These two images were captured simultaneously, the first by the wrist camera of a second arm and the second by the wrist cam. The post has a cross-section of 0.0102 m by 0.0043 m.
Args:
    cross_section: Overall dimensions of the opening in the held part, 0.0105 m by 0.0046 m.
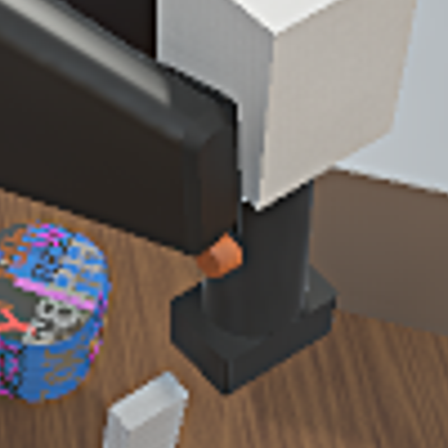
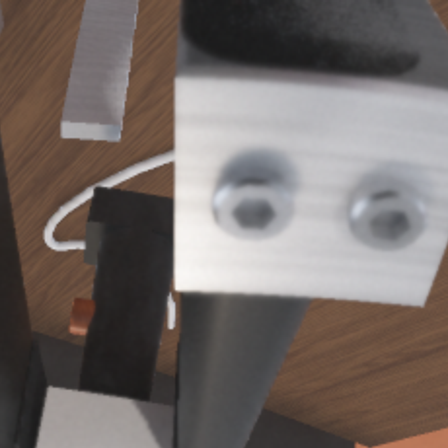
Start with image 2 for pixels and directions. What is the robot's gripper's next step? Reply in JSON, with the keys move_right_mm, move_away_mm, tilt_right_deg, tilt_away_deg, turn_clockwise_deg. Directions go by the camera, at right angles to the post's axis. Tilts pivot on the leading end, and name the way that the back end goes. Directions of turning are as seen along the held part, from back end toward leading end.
{"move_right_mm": -10.7, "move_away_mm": -4.7, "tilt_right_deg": 3, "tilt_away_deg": 5, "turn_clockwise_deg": -3}
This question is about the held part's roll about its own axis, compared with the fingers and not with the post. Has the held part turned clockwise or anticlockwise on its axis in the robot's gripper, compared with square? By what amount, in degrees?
clockwise, 9°
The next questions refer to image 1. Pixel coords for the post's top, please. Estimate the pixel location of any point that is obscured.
(149, 400)
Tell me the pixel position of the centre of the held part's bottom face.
(249, 335)
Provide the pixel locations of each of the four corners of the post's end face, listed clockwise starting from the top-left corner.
(109, 408), (168, 371), (188, 393), (129, 431)
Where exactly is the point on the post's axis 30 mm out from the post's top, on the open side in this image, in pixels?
(175, 273)
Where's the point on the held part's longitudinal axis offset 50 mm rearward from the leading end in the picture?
(278, 52)
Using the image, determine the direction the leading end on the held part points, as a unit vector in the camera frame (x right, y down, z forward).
[0.12, 0.59, 0.80]
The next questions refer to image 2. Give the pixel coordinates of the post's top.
(90, 131)
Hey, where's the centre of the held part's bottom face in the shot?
(143, 214)
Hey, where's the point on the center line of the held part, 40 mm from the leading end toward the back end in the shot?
(109, 424)
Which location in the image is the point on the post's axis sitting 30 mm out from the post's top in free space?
(69, 274)
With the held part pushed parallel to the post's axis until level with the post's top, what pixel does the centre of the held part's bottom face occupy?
(149, 155)
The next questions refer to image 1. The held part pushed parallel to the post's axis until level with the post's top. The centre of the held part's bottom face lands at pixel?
(233, 389)
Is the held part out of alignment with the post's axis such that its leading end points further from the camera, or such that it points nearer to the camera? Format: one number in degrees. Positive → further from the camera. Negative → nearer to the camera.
-1
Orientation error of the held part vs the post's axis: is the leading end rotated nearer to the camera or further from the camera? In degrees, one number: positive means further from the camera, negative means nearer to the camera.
-1
